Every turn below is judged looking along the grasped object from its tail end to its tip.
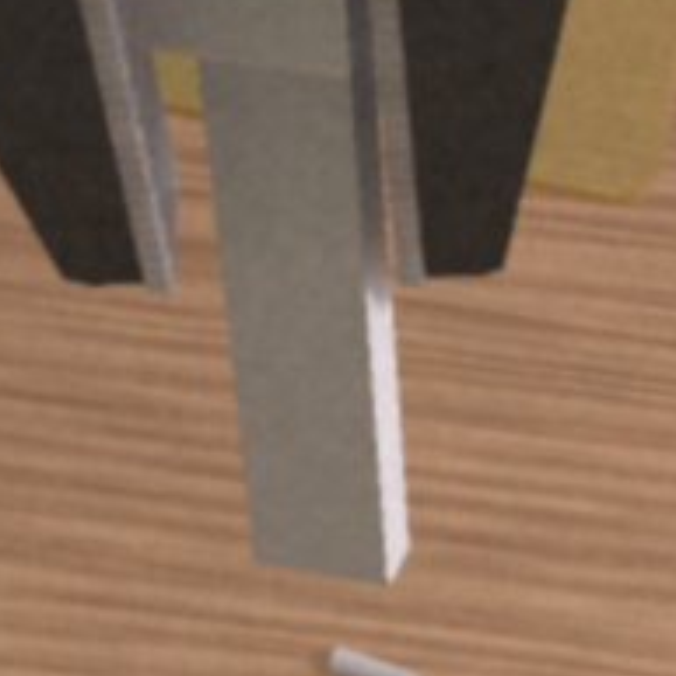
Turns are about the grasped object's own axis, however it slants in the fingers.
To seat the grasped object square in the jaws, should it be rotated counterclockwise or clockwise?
counterclockwise
